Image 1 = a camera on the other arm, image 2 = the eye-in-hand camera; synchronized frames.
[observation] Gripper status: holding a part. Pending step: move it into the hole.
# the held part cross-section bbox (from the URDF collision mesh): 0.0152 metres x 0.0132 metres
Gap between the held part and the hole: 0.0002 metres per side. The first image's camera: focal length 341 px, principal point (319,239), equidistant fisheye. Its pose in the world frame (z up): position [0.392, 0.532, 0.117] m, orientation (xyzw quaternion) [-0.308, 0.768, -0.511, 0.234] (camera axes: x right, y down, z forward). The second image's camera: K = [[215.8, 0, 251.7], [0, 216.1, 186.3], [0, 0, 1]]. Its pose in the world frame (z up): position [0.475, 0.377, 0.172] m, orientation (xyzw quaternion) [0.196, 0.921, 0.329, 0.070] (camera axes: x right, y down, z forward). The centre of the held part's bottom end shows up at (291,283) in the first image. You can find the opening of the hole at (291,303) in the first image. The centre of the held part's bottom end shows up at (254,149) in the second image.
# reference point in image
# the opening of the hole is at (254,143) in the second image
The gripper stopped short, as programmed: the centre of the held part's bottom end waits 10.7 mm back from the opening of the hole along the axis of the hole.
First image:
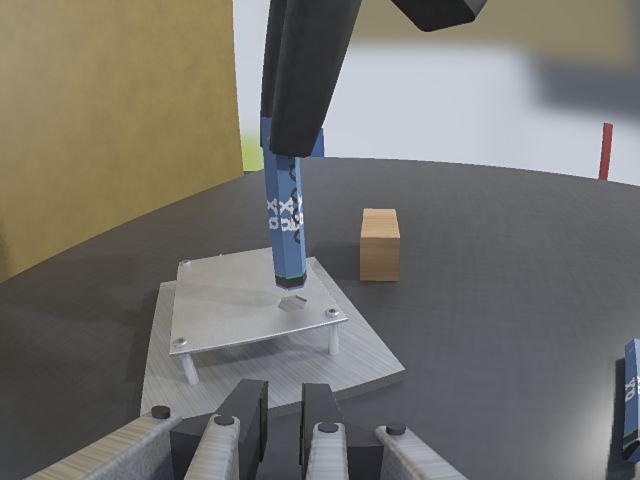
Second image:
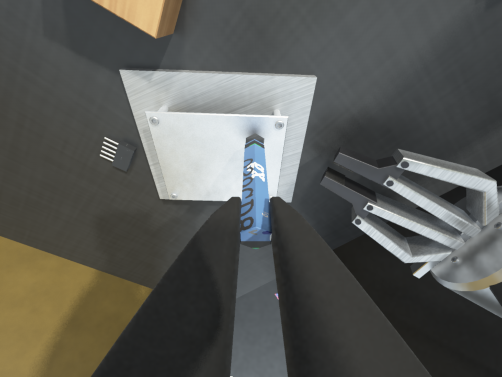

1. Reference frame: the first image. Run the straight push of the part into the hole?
Not yet. Turn the part 2° clockwise, as seen from its rear end. Move the part 1 mm to the left and 1 mm toward the viewer. Then slide it straight in.
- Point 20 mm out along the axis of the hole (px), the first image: (287,266)
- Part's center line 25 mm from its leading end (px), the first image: (287,233)
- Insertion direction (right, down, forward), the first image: [0.05, 0.93, 0.37]
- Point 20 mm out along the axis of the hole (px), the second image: (255,157)
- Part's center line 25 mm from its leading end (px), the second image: (254,169)
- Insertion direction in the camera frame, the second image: [0.00, -0.63, 0.77]
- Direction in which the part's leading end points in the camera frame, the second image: [0.00, -0.63, 0.77]
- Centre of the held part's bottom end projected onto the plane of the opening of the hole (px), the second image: (254,141)
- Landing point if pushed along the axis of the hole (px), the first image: (293,302)

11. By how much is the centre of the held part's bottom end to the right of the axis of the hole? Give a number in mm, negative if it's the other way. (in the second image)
0
